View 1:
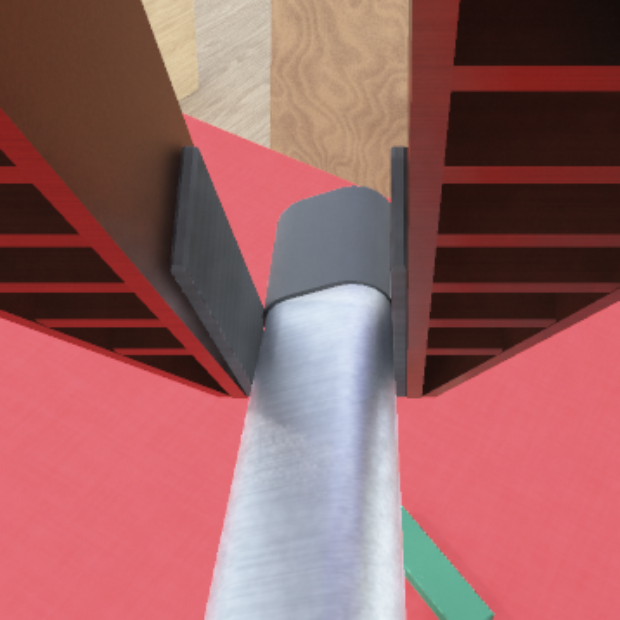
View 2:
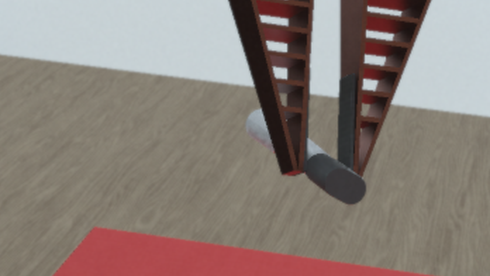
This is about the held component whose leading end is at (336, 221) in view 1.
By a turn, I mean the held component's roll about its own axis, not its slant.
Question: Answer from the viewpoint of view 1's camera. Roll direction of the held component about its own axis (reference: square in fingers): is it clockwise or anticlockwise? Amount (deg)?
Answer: 20° anticlockwise
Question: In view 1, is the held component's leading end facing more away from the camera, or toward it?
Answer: away
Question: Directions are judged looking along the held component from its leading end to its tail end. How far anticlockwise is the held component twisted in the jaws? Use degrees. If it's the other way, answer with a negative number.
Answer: -20
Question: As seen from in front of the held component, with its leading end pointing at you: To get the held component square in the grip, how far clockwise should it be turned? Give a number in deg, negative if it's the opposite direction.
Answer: -20
